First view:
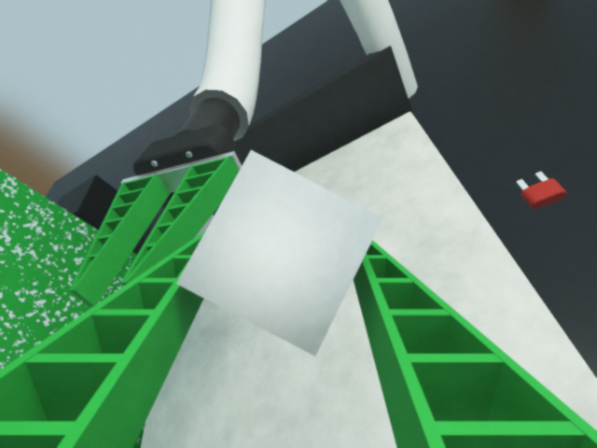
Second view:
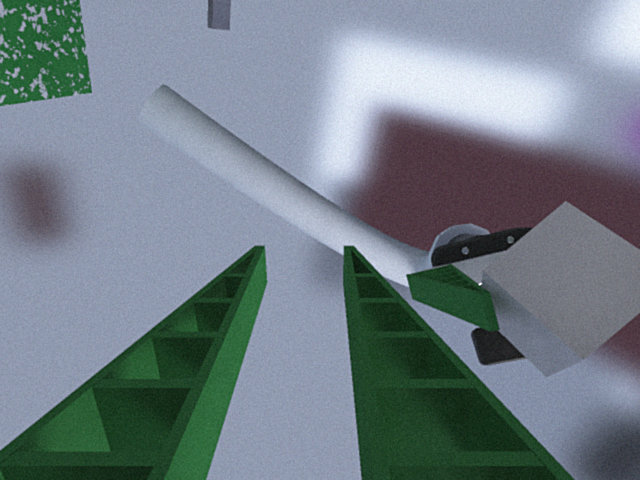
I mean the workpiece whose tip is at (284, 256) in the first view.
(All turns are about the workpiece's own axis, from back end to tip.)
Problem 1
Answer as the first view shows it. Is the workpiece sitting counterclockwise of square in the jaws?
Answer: no
